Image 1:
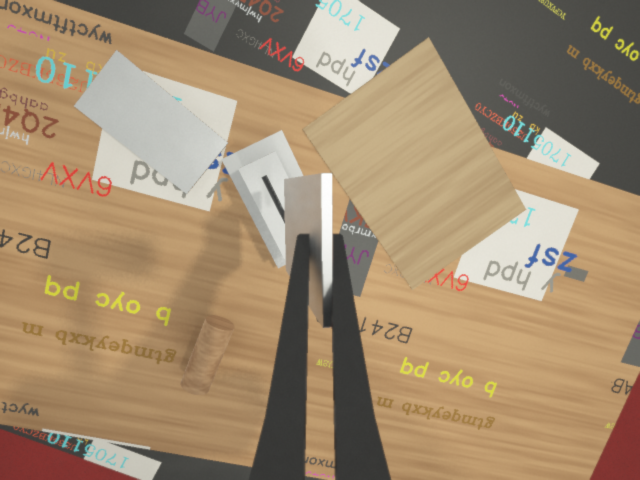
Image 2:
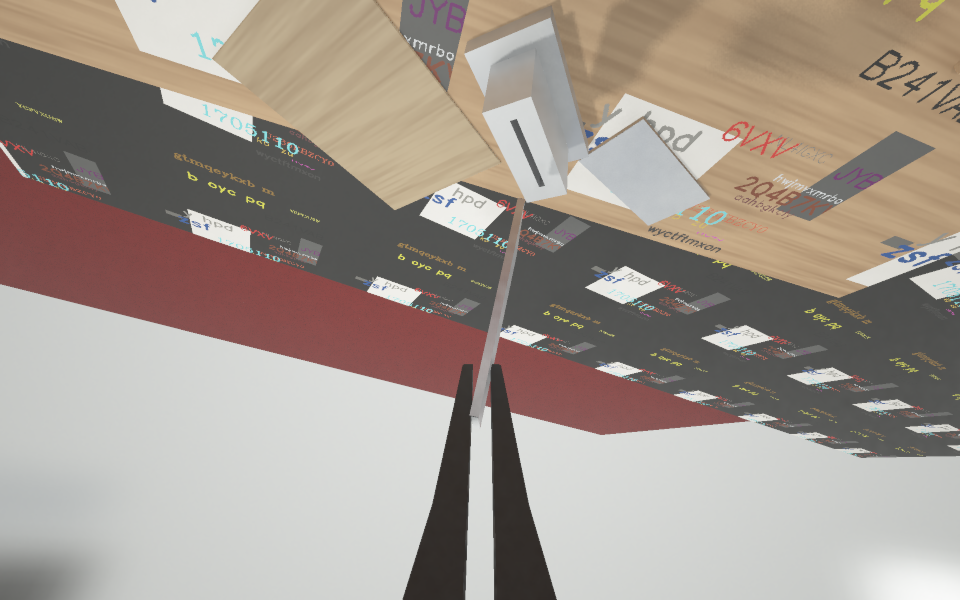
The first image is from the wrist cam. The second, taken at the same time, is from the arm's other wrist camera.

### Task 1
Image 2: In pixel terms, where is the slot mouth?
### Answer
(528, 156)

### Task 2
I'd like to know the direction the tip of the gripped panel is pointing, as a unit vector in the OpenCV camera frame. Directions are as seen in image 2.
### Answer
[0.21, -0.90, 0.37]

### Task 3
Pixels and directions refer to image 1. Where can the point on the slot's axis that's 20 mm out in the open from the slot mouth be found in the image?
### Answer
(281, 215)

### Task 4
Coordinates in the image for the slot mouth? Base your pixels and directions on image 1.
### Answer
(281, 210)

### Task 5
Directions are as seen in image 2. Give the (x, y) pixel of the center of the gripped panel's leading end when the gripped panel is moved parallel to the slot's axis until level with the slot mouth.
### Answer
(524, 154)

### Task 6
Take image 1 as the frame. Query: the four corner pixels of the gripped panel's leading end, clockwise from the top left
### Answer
(283, 178), (290, 178), (291, 270), (285, 270)

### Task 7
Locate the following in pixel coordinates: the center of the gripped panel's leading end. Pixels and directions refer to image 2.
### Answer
(517, 228)

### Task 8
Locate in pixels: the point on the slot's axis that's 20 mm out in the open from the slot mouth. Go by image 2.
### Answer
(526, 187)

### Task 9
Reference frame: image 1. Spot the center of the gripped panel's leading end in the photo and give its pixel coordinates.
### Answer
(287, 225)

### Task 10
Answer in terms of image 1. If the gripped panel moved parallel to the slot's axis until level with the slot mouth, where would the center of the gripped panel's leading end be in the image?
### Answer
(284, 211)

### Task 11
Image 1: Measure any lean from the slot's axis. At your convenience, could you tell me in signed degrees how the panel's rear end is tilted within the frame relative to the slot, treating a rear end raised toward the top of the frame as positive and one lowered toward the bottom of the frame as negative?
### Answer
+5°

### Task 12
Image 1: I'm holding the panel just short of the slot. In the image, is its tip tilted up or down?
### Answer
Down

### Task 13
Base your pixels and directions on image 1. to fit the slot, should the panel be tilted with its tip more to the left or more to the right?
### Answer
right

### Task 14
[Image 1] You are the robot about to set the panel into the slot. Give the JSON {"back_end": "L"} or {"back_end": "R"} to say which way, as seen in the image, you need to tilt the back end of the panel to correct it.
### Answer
{"back_end": "L"}

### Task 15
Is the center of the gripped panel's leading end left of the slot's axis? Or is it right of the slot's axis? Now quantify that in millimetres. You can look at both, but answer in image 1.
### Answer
2.1 mm right

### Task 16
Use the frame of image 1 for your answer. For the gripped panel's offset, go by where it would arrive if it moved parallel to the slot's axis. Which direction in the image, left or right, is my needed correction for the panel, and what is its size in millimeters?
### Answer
Left, 2.1 mm

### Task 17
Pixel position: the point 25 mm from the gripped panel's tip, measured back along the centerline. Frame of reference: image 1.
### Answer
(296, 230)

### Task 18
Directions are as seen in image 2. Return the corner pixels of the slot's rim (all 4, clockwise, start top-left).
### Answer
(509, 121), (516, 118), (545, 185), (539, 187)

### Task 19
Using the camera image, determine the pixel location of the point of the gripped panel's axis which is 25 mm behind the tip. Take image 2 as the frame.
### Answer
(506, 280)

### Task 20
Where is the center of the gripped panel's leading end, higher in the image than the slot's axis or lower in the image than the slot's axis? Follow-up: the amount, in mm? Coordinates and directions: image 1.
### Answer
0.6 mm lower

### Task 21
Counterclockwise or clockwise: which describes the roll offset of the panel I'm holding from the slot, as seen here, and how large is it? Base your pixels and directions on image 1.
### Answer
Clockwise, 25°.

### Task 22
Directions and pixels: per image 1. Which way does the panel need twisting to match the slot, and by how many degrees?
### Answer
Counterclockwise, 25°
